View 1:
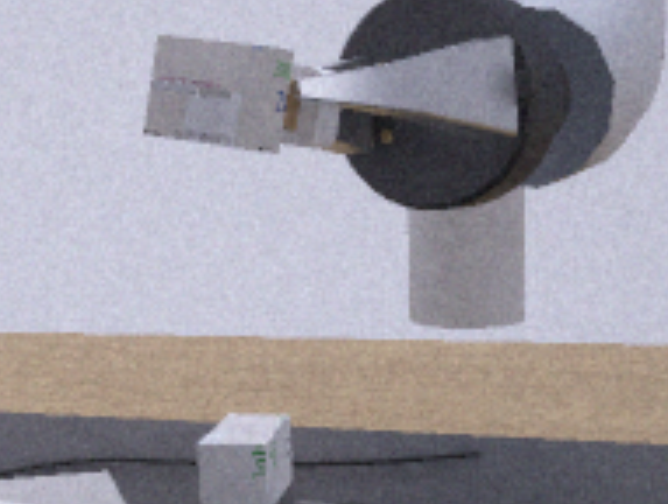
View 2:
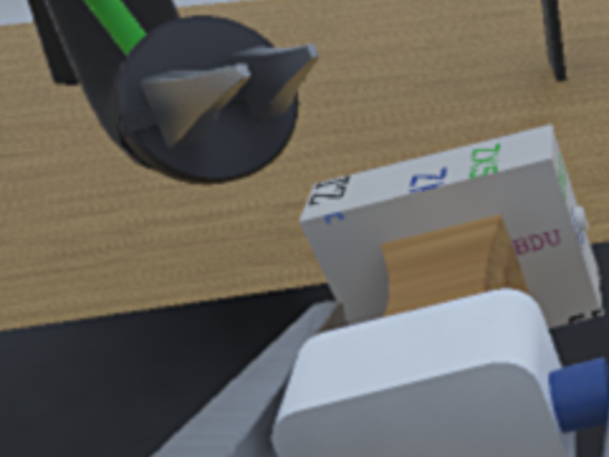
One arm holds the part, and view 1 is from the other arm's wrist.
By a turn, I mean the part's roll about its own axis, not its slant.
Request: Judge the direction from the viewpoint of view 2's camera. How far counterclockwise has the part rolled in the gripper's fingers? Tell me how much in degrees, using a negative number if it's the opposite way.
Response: 13

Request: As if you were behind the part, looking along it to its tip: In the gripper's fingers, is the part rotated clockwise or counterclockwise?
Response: Counterclockwise
